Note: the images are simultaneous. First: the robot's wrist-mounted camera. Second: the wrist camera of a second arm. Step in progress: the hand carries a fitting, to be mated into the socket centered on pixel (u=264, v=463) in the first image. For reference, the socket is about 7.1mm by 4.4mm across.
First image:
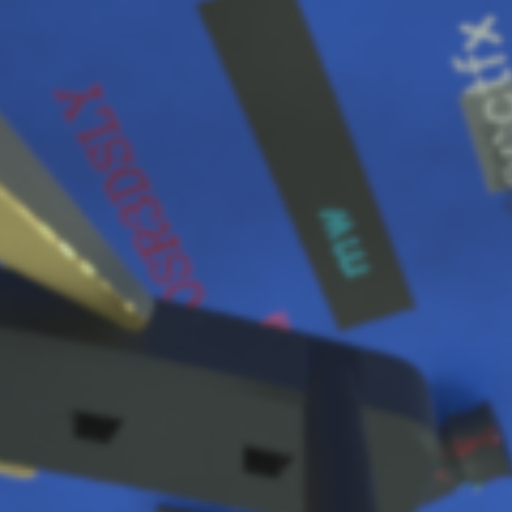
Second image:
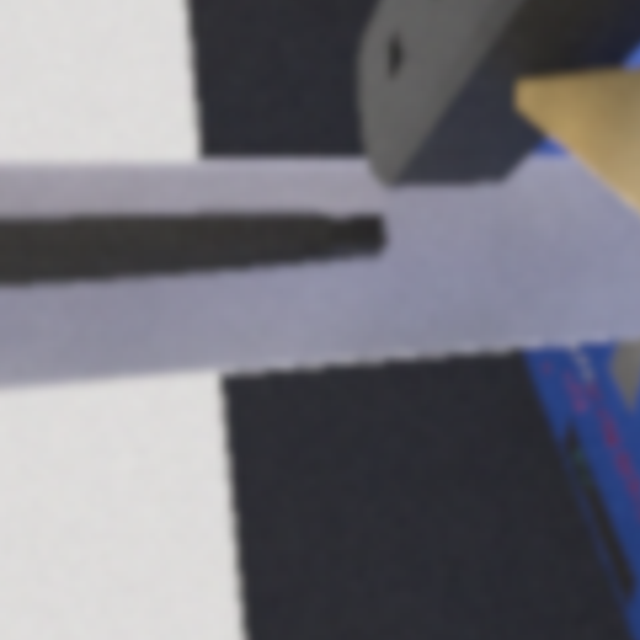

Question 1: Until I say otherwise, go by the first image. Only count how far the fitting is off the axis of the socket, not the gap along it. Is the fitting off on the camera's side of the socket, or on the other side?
the camera's side

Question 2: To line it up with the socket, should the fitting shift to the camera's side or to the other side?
the other side

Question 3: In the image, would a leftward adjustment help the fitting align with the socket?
Yes

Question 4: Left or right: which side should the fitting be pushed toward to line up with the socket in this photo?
left

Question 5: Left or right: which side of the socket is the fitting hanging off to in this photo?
right
